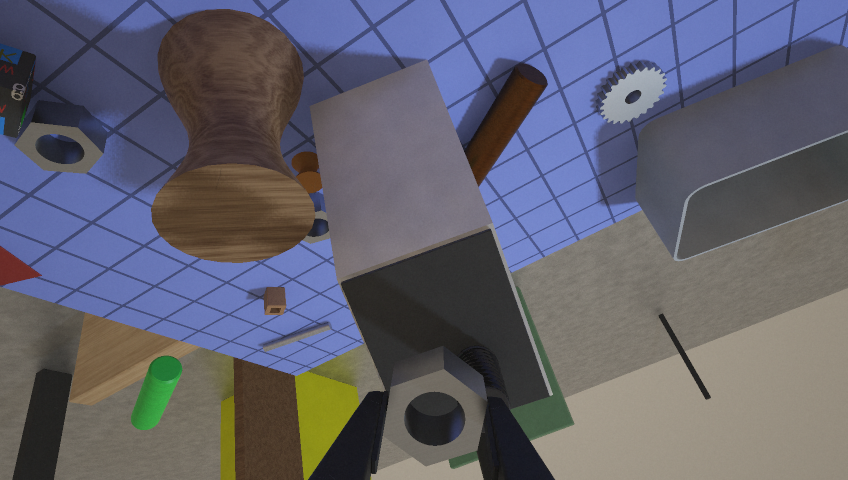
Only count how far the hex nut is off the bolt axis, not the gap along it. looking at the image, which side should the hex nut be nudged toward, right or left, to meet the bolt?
right
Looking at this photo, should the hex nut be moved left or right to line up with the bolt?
It should be moved right.
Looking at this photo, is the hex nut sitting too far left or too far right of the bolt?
It's sitting too far left.
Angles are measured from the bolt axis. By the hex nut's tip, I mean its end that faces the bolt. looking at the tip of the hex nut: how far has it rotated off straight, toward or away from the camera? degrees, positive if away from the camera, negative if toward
-2°
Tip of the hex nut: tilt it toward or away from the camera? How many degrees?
Away, 2°
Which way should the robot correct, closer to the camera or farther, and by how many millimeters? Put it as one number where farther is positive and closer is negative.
+11.0 mm
